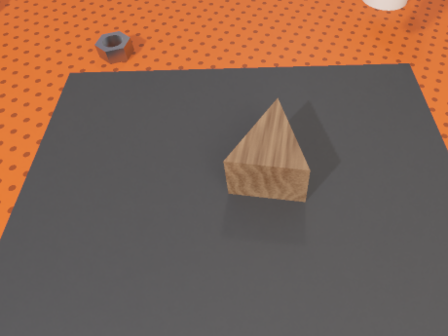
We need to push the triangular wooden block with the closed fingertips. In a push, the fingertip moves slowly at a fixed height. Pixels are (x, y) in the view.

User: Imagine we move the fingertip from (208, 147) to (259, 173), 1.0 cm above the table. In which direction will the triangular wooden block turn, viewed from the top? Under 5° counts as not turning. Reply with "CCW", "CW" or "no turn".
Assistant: CCW
